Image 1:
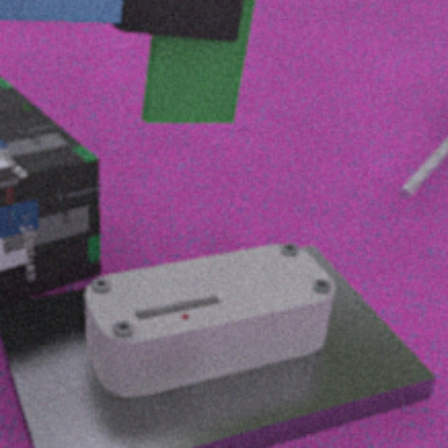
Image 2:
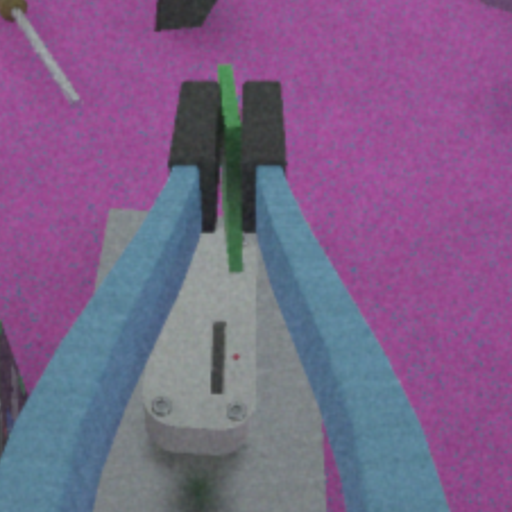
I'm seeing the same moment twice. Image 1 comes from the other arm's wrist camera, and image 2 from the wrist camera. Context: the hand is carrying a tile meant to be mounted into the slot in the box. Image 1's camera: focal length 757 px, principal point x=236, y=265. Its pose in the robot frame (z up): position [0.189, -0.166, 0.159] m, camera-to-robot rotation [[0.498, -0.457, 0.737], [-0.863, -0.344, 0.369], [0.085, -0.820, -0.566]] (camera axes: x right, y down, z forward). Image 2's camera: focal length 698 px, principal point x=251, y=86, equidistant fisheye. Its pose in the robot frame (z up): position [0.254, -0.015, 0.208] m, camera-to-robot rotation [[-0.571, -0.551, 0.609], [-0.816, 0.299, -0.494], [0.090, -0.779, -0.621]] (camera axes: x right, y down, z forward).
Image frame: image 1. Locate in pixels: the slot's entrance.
x=178, y=306

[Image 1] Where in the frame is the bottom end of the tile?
x=188, y=121

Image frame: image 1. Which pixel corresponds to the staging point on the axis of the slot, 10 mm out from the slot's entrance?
x=180, y=277

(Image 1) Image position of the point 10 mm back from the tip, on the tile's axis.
x=195, y=80

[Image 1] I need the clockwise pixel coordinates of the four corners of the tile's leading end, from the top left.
x=140, y=119, x=227, y=119, x=233, y=123, x=146, y=123

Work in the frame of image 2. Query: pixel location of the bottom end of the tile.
x=231, y=236

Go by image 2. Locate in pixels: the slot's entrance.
x=218, y=356

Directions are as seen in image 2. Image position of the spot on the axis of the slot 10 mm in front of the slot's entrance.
x=220, y=338

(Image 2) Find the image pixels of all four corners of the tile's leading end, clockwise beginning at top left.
x=221, y=203, x=234, y=202, x=243, y=272, x=229, y=273

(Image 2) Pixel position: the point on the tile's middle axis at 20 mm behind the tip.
x=230, y=165

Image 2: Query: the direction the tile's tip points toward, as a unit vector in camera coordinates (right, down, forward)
[0.00, 0.86, 0.51]

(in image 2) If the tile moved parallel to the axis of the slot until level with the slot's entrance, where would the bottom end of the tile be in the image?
x=218, y=355

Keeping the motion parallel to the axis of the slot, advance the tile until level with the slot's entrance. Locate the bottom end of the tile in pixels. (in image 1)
x=178, y=306

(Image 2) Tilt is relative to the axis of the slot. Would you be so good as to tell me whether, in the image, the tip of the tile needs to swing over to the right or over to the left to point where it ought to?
It needs to swing 5.6° over to the left.

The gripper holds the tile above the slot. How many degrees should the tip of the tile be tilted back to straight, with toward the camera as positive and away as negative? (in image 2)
-7.7°

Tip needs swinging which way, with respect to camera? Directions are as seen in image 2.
Away from the camera.

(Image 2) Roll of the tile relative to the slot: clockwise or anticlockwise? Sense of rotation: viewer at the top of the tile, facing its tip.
Anticlockwise

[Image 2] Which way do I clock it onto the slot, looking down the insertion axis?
Clockwise

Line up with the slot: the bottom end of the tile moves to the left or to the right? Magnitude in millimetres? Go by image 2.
0.0 mm

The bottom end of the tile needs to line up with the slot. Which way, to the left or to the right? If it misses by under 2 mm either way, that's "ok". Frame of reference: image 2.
ok

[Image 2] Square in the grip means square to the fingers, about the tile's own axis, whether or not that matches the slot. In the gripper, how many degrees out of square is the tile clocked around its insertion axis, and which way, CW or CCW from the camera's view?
5.7° CCW

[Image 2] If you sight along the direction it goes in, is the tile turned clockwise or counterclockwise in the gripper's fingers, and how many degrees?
Counterclockwise, 5.7 degrees
